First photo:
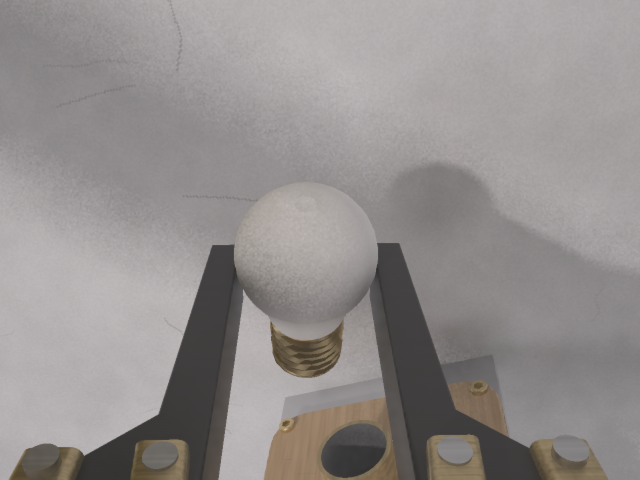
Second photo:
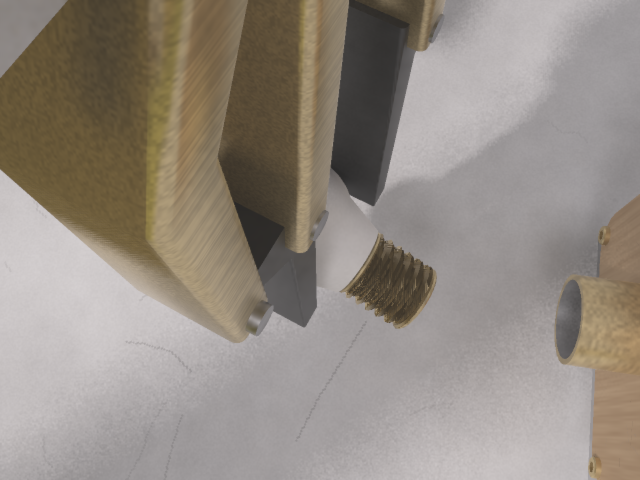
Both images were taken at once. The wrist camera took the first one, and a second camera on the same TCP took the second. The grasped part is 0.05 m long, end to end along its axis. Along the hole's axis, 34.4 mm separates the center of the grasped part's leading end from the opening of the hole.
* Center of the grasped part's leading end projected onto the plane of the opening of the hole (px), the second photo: [566, 321]
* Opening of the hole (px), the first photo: [353, 449]
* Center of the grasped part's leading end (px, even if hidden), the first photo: [307, 349]

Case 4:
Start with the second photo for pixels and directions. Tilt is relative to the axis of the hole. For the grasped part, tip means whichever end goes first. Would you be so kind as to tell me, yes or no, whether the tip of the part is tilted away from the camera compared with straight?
Yes

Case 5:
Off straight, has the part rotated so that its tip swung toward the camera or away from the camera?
Away from the camera
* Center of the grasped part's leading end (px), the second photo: [416, 299]

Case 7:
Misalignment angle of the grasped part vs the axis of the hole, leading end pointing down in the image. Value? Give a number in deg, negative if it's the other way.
24
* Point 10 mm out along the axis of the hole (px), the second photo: [523, 312]
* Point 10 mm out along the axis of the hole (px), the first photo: [341, 422]
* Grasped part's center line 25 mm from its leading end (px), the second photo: [327, 241]
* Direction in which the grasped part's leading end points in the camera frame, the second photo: [0.83, 0.54, 0.13]

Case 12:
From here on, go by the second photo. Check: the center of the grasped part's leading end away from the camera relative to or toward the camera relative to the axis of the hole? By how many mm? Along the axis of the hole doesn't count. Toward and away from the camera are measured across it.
Away, 0.7 mm

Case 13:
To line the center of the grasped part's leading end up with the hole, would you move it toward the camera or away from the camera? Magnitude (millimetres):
Toward, 0.7 mm

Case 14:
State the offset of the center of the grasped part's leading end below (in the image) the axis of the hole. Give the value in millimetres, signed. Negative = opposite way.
0.5
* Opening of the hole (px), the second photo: [568, 319]
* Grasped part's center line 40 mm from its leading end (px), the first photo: [306, 238]
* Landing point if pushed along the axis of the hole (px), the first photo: [352, 447]
